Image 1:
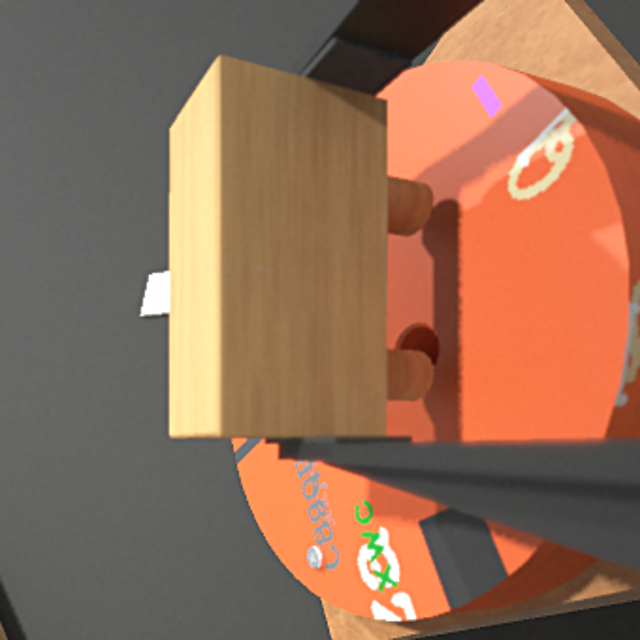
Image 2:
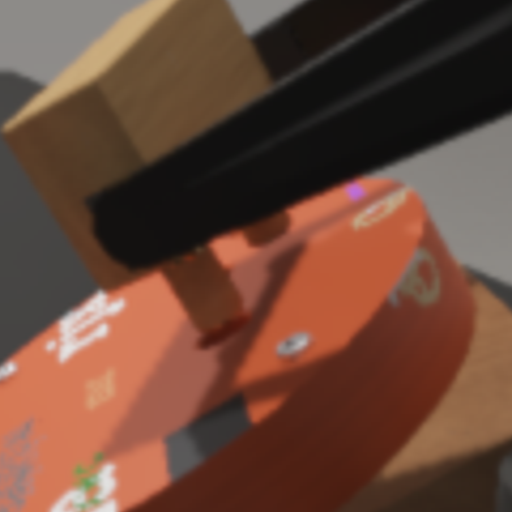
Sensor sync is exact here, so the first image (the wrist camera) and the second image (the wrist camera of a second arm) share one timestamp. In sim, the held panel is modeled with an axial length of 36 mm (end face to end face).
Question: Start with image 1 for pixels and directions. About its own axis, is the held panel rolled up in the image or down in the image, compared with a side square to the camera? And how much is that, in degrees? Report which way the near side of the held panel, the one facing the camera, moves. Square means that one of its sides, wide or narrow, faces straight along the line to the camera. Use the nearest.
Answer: up, 20°
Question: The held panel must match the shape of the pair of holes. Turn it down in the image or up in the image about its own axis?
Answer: up
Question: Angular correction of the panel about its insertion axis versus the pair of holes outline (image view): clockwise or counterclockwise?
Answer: counterclockwise
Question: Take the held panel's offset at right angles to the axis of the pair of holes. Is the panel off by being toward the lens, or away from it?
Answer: Toward the lens, 9.1 mm.
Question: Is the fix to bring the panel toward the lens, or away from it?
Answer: Away from the lens, 9.1 mm.
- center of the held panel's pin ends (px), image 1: (416, 293)
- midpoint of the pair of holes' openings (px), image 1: (389, 291)
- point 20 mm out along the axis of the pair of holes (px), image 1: (282, 280)
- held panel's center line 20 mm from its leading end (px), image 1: (300, 279)
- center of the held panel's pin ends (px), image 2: (248, 275)
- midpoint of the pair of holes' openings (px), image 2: (215, 304)
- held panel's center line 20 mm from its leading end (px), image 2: (174, 150)
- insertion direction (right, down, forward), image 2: [0.56, 0.77, 0.32]
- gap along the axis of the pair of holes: 0.30 cm
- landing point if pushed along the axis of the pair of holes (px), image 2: (259, 292)
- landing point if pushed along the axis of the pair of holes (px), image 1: (432, 295)
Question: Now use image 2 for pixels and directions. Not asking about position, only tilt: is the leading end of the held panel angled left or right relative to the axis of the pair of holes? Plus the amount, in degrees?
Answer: left, 1°
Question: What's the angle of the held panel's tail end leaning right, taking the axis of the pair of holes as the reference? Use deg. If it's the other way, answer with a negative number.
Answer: 1
